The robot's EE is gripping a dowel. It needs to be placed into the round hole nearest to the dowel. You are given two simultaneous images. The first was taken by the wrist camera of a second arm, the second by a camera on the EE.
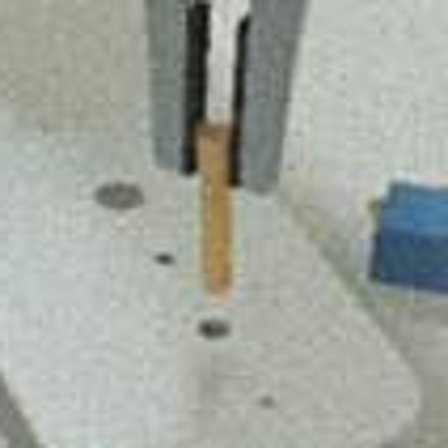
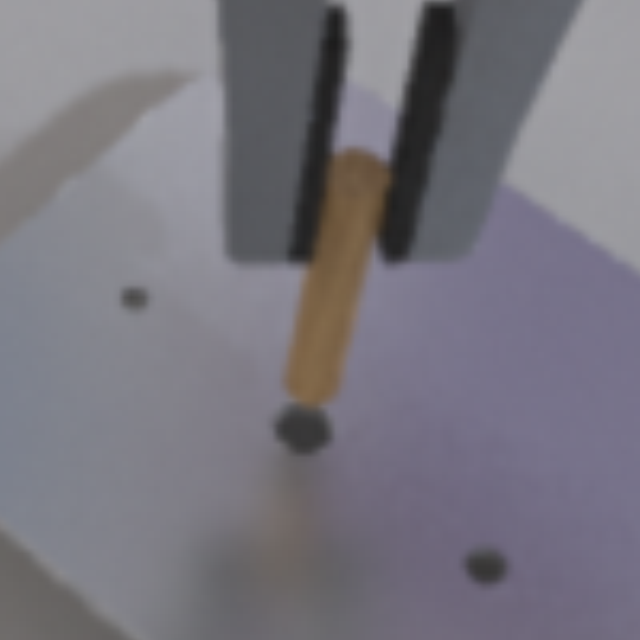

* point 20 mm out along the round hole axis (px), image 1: (219, 216)
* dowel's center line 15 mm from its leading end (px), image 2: (335, 273)
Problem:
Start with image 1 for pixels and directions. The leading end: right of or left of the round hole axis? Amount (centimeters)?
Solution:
0.0 cm
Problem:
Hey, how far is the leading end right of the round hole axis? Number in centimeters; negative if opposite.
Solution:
0.0
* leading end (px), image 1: (216, 285)
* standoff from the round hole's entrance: 0.8 cm
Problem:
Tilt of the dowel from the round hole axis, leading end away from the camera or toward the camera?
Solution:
away
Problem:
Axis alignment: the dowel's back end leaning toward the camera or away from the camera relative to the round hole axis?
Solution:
toward
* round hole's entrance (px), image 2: (303, 426)
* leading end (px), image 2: (311, 382)
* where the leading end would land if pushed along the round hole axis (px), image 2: (303, 427)
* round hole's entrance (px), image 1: (213, 328)
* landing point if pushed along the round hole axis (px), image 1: (213, 328)
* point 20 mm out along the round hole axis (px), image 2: (326, 303)
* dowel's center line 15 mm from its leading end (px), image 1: (215, 202)
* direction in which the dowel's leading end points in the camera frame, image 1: [0.03, 0.68, 0.73]
